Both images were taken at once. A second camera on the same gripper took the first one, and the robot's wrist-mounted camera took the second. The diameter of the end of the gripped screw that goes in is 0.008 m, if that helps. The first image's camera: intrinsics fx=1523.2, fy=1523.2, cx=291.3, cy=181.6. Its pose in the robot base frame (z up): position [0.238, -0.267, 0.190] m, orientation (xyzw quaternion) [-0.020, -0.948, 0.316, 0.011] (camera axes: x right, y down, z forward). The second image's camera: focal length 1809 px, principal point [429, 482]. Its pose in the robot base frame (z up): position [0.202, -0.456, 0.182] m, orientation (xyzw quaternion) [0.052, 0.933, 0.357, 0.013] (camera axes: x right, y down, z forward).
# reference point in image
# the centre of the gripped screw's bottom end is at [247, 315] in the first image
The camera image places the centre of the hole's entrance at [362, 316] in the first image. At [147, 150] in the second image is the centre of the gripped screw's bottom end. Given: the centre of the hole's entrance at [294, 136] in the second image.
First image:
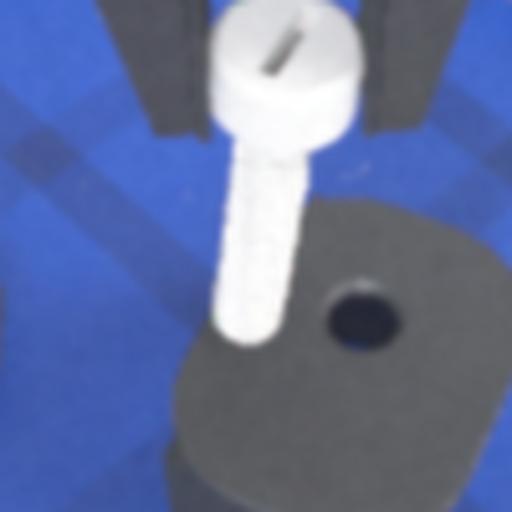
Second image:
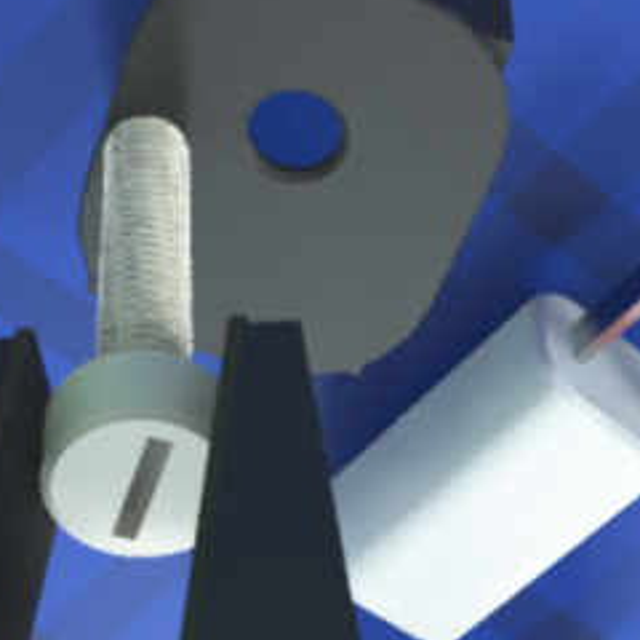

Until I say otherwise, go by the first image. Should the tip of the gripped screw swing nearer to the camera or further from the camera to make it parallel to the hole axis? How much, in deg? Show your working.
If it were straight, the gripped screw would be seen about 32° from end-on
It's seen about 33° from end-on
Its back end leans 33 - 32 = 1° further from the camera, so its tip points nearer to the camera
So: Further, 1 deg

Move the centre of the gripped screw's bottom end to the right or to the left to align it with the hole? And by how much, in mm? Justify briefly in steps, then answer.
Tip at [247, 315], hole at [362, 316]
Gap along the axis ≈ 0.5 mm
Pushed straight in, it lands at [247, 317]
Its miss has a component of 115.4 px to the left
Scale that way ≈ 8.09 px/mm
Offset = 115.4 / 8.09 = 14.3 mm
So: Right, 14.3 mm

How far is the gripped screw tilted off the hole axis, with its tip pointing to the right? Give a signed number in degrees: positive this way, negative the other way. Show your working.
Tip at [247, 315]
30 mm back along its center line: [270, 166]
If it were straight, that would be at [243, 167]
The difference has a component of 26.9 px to the right
At about 9.29 px/mm, that's 26.9 / 9.29 = 2.9 mm
Its back end leans asin(2.9 / 30) = 6° that way, so its tip points to the left
So: -6

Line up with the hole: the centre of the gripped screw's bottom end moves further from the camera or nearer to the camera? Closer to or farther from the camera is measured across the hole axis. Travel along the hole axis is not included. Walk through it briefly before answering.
The first image: tip at [247, 315], hole at [362, 316]
The second image: tip at [147, 150], hole at [294, 136]
Let g be the gap along the axis, d the offset away from the first image's camera, and s the offset to the right in the first image
s ≈ -14.3 mm
In the first image it looks -1.2 mm out along the axis: 0.53 g + 0.85 d + 0.06 s = -1.2
In the second image it looks 2.7 mm out along the axis: 0.52 g - 0.85 d - 0.13 s = 2.7
Solving: g = 0.5 mm, d = -0.7 mm
So: Further
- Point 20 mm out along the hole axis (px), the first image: [370, 222]
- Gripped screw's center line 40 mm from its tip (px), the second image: [143, 408]
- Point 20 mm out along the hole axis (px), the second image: [284, 255]
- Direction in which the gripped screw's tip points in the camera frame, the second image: [-0.11, -0.65, 0.75]
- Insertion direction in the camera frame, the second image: [-0.01, -0.67, 0.75]
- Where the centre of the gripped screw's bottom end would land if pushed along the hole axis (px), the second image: [147, 147]
